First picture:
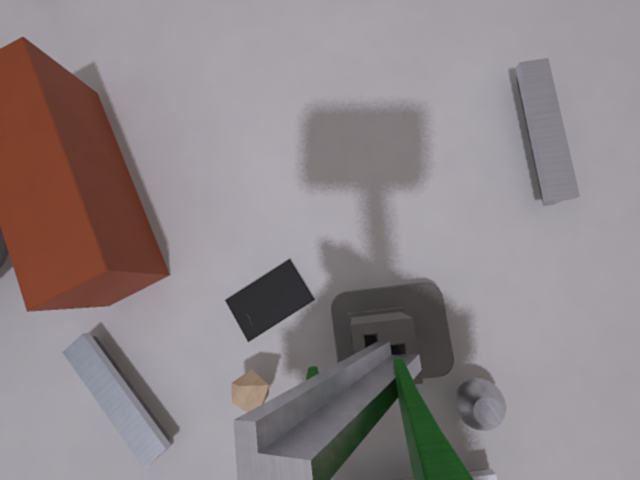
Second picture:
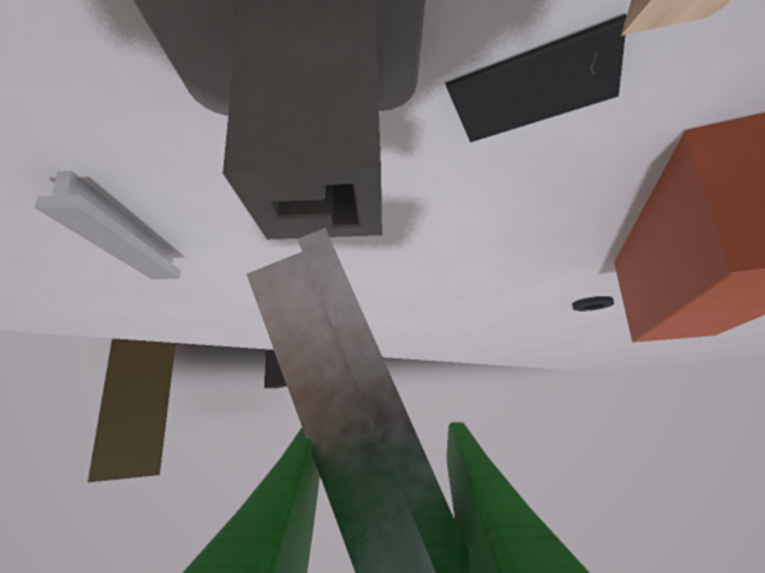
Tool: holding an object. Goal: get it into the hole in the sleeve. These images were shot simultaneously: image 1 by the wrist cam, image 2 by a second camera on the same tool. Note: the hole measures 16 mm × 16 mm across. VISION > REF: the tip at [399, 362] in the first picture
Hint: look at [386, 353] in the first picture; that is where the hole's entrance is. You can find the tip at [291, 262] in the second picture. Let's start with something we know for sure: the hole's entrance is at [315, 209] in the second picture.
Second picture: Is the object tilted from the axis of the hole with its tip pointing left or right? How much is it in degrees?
Left, 22°

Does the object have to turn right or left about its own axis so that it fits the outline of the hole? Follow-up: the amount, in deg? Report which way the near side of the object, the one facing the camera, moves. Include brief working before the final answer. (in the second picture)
Across its tip, its midline runs from [251, 278] to [331, 246]
Matched to the hole, that would run from [251, 278] to [331, 246]
So it's rolled about 0°
Answer: 0°
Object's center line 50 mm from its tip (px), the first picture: [346, 408]
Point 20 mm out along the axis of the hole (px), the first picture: [390, 363]
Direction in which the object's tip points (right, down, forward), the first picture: [0.47, 0.09, 0.88]
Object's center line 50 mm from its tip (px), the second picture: [408, 552]
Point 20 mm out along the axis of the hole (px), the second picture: [313, 309]
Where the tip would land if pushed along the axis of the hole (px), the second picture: [293, 206]
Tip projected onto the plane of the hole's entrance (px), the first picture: [396, 356]

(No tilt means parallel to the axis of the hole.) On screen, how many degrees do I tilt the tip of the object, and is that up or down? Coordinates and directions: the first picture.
2°, down

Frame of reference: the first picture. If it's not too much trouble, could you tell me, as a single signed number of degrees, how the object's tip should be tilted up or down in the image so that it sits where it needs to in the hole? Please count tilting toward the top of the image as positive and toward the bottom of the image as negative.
-2°
